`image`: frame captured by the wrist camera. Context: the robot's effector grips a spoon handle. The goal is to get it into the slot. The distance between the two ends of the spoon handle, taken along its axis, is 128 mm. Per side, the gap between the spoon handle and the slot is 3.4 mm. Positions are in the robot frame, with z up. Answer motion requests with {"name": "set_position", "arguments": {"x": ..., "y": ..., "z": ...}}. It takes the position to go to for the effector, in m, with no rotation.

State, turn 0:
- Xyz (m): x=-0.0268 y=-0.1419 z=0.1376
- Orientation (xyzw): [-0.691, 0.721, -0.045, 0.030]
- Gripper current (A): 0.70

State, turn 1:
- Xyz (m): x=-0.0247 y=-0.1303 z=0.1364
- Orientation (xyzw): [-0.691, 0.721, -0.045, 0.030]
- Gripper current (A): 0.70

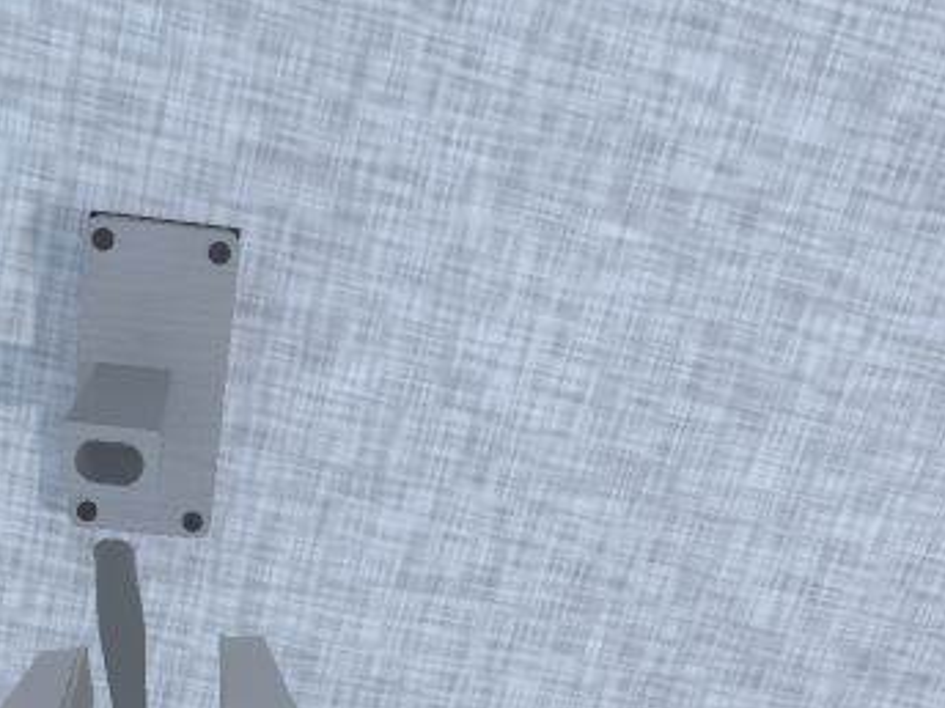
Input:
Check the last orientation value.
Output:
[-0.691, 0.721, -0.045, 0.030]
